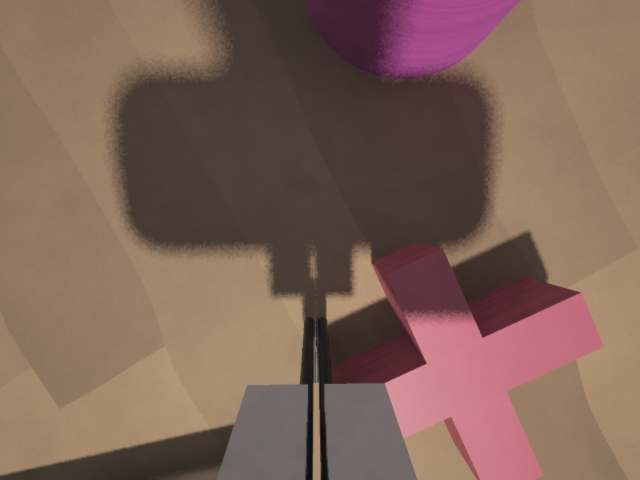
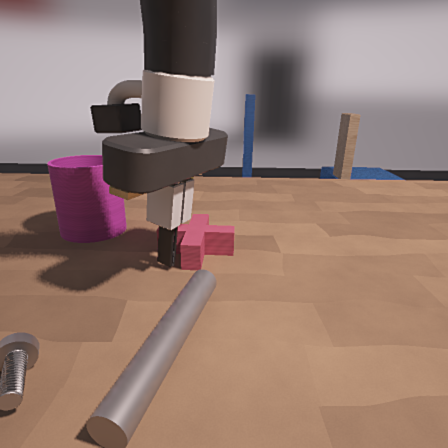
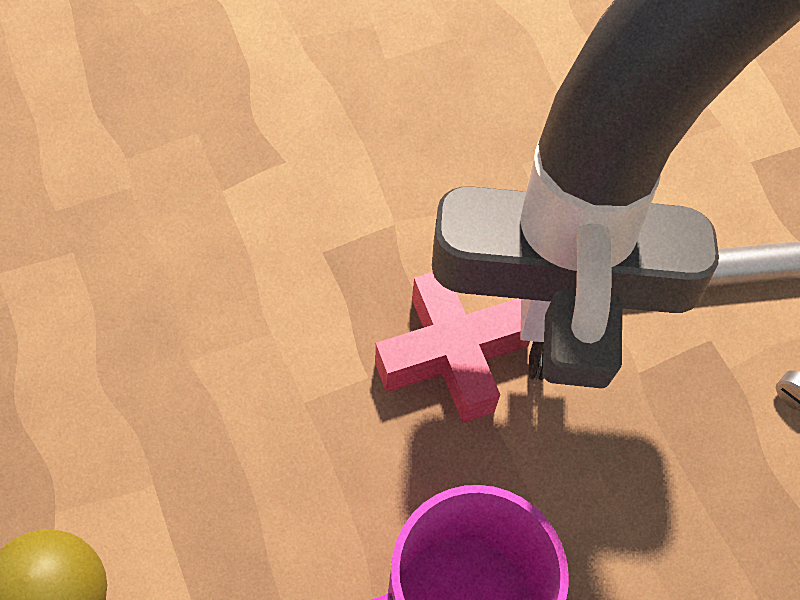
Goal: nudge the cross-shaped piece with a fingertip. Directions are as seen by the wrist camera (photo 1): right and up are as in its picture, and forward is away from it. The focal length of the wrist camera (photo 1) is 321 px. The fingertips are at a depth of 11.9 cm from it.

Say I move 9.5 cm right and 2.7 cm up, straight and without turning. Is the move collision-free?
No.

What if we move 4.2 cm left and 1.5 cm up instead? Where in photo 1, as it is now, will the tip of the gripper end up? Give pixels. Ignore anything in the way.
(201, 295)
